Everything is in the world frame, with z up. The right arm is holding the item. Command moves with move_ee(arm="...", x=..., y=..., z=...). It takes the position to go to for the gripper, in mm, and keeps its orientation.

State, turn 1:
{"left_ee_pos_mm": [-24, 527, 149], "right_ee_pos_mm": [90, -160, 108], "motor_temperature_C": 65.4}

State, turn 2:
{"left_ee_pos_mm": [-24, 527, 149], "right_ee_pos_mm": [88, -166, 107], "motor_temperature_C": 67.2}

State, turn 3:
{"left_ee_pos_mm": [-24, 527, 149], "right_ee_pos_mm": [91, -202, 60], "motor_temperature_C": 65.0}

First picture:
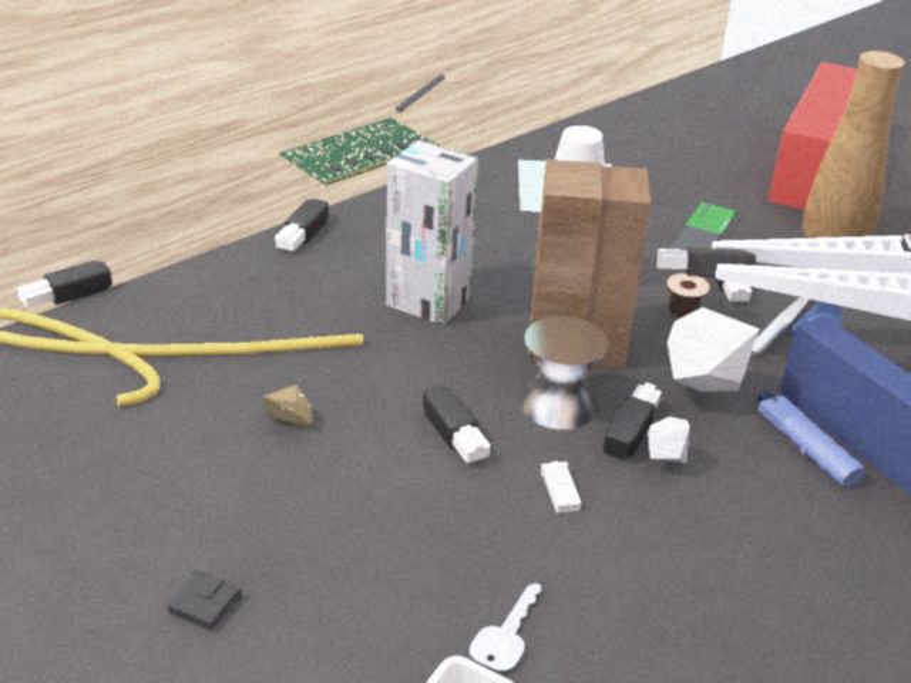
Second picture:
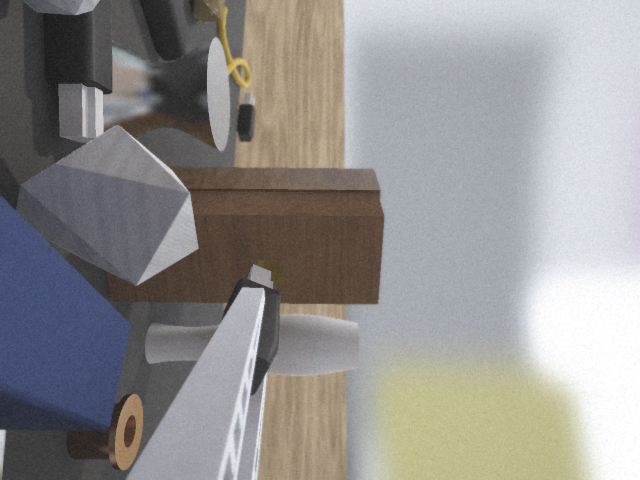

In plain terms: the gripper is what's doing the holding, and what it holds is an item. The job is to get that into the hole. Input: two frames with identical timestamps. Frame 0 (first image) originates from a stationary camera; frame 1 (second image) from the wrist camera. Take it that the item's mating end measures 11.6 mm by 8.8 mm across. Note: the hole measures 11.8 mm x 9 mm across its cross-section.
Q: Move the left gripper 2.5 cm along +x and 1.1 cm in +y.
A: move_ee(arm="left", x=1, y=538, z=149)
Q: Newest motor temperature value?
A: 65.0 C
